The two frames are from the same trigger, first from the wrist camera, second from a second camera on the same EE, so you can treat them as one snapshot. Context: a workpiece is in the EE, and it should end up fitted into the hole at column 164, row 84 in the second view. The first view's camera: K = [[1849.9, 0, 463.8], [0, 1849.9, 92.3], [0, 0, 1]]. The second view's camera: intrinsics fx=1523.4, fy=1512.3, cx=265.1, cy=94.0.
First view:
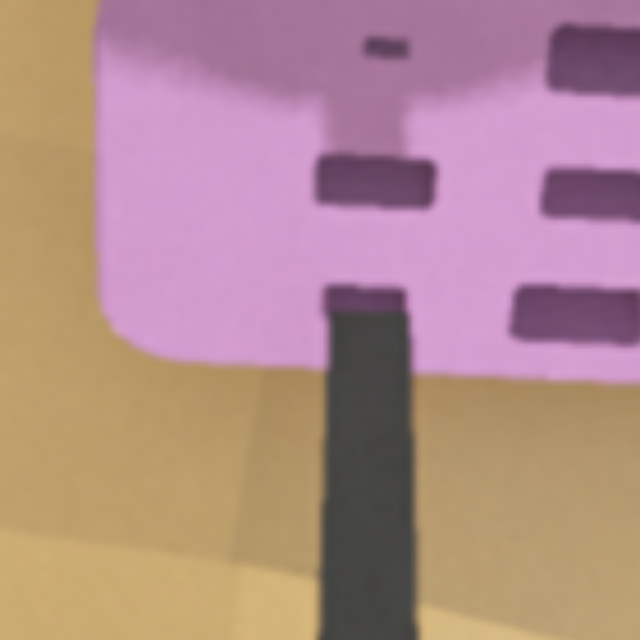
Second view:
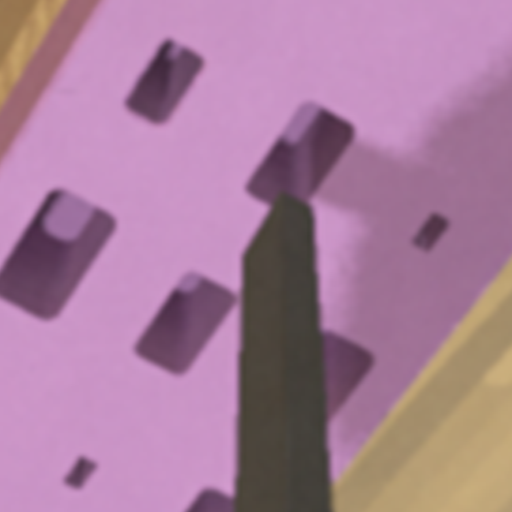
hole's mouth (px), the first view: (364, 304)
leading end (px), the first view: (369, 326)
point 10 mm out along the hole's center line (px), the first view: (364, 365)
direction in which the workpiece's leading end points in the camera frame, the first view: [-0.04, -0.55, 0.84]
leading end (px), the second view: (277, 232)
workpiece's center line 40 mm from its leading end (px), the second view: (281, 507)
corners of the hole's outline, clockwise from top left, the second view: (166, 37), (207, 60), (162, 130), (121, 107)
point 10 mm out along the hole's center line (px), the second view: (158, 124)
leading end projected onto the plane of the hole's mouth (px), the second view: (276, 143)
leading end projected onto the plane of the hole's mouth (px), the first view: (370, 206)
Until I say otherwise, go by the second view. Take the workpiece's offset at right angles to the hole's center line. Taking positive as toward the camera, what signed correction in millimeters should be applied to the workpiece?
+6 mm
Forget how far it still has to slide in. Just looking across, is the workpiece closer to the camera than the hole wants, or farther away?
farther away
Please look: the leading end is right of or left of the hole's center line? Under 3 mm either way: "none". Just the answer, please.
right
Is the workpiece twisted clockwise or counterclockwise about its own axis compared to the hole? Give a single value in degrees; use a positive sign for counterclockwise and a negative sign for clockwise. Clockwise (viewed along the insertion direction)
+3.7
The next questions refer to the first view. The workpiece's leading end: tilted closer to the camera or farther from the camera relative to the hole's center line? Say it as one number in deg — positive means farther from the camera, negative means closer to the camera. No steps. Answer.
0.0
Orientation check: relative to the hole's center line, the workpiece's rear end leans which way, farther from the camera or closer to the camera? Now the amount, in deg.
0.0°
